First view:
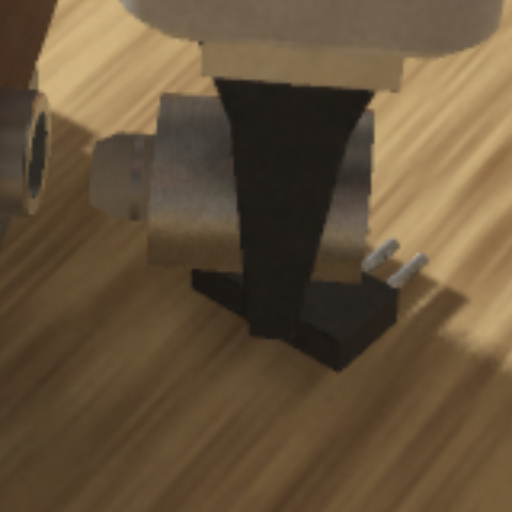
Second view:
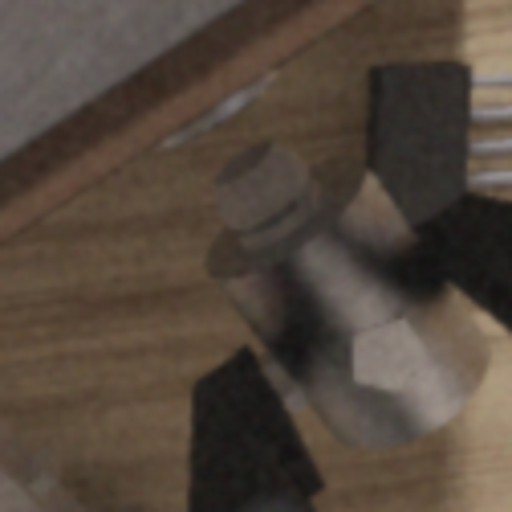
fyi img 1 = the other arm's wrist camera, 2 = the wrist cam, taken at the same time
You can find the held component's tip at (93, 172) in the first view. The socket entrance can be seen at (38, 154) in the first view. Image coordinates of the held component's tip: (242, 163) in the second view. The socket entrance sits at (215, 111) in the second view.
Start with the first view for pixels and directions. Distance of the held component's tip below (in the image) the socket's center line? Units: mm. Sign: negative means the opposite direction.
1.5
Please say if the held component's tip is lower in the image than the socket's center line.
yes
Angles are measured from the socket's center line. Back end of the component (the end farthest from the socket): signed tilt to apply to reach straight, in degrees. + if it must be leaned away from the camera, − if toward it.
-5°
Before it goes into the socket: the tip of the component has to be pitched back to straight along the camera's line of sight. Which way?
Away from the lens
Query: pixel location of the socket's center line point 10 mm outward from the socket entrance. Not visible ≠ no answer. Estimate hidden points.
(116, 163)
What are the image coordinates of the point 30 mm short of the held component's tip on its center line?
(334, 193)
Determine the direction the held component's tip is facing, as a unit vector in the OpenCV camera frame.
[-0.99, -0.08, 0.13]
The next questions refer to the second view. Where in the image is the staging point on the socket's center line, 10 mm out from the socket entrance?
(261, 186)
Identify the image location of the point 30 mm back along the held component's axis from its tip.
(386, 357)
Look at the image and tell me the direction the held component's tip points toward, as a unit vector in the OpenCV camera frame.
[-0.61, -0.76, -0.21]
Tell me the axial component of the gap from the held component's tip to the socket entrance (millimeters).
7.0 mm
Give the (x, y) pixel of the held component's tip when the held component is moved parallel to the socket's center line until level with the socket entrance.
(210, 110)
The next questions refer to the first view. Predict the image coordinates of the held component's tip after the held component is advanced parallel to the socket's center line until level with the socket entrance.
(38, 167)
